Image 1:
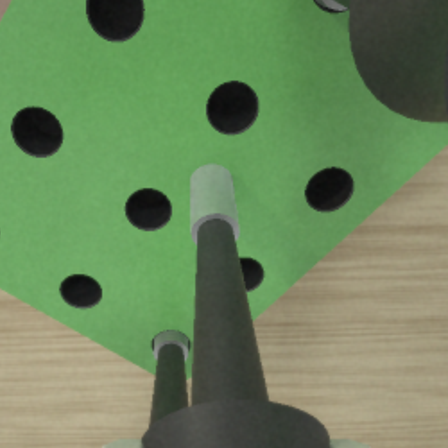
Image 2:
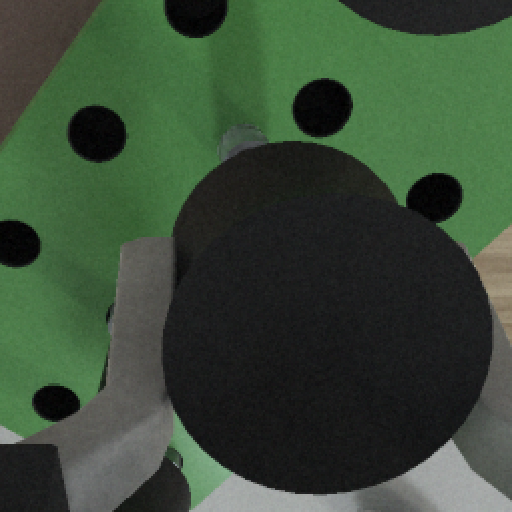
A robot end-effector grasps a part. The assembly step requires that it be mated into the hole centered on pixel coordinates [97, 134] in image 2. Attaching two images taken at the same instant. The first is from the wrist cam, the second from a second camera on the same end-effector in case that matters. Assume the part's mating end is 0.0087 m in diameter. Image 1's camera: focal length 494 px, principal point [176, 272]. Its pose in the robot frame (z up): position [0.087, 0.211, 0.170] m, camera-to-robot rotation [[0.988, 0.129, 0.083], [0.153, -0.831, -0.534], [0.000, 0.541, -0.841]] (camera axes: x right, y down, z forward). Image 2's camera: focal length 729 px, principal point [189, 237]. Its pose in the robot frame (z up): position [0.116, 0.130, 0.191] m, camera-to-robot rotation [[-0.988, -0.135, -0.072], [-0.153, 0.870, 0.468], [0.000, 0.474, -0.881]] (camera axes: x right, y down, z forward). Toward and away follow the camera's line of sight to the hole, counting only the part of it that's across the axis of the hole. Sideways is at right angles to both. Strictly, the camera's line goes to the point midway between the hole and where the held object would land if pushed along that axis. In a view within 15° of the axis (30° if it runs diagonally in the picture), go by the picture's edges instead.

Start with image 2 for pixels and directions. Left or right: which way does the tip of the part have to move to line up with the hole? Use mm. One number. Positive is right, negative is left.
-25

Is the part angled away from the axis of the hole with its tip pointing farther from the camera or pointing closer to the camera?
farther

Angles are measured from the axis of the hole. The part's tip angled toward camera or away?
away

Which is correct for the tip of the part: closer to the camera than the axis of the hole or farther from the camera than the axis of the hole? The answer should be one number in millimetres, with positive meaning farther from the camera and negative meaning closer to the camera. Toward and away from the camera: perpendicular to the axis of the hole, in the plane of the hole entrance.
0
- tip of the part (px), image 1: [211, 181]
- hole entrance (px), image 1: [329, 190]
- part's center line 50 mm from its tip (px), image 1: [228, 393]
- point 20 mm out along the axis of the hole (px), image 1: [359, 236]
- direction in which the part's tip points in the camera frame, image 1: [0.00, -0.69, 0.72]
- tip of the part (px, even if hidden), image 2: [243, 149]
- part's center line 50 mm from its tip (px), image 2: [278, 235]
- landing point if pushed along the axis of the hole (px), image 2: [243, 147]
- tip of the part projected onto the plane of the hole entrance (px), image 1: [210, 179]
